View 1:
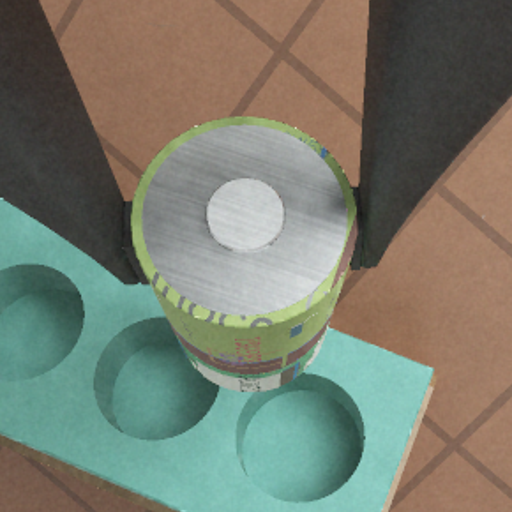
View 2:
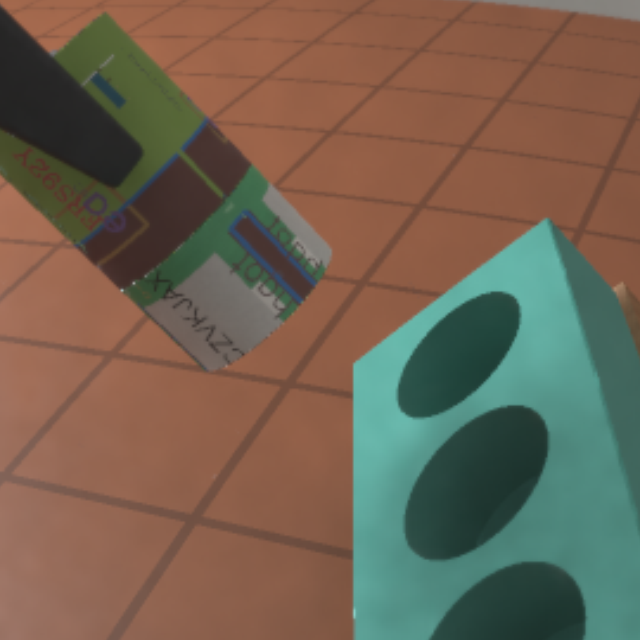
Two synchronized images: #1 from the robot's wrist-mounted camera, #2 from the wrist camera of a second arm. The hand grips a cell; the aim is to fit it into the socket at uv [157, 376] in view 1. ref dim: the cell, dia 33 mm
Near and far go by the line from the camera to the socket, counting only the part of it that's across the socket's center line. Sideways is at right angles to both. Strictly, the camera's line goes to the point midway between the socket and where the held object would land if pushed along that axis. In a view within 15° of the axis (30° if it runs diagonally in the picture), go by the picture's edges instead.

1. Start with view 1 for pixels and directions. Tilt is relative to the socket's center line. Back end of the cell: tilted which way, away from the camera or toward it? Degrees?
Toward the camera, 6°
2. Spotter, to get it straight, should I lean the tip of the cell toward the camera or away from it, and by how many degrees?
Toward the camera, 6°
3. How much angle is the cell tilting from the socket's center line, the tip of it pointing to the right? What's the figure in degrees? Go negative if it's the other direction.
-1
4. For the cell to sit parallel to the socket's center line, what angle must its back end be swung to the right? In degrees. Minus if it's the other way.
-1
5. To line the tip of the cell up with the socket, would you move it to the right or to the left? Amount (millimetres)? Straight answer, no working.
26.4 mm left
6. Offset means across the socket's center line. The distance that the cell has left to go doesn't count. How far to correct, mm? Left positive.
26.4 mm
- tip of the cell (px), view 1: (252, 318)
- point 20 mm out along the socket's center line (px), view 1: (141, 355)
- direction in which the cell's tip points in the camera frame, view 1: [-0.10, 0.28, 0.96]
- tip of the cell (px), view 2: (266, 307)
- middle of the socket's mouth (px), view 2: (473, 480)
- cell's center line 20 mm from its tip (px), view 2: (192, 233)
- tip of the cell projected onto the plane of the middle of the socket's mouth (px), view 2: (413, 432)
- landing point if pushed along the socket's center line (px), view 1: (265, 368)
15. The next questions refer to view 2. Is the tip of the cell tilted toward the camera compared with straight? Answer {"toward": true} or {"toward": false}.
{"toward": true}
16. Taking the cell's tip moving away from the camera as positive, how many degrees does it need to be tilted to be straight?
4°
